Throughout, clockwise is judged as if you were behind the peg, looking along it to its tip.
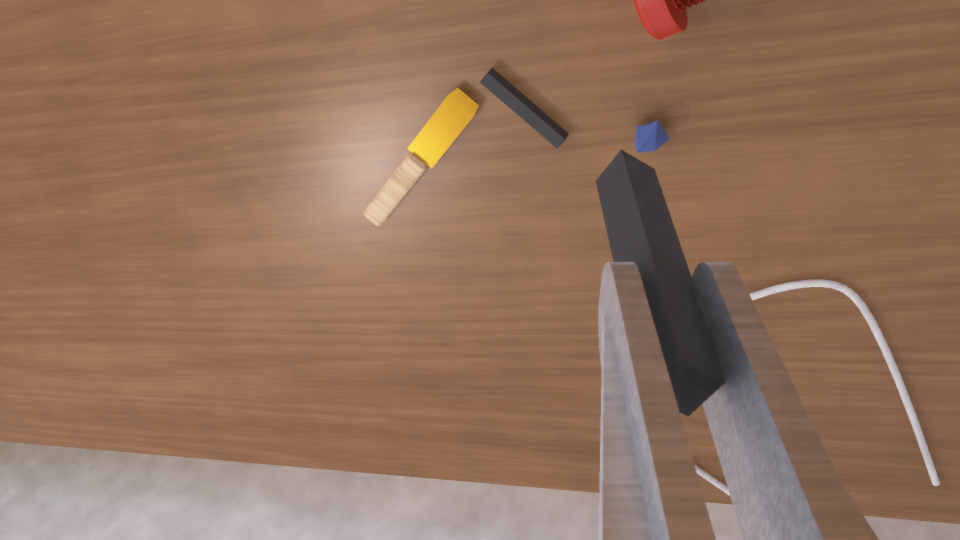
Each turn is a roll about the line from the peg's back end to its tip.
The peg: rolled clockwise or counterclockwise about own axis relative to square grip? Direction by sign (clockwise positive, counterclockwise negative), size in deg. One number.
+31.9

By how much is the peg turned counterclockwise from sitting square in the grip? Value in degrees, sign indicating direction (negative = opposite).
-31.9
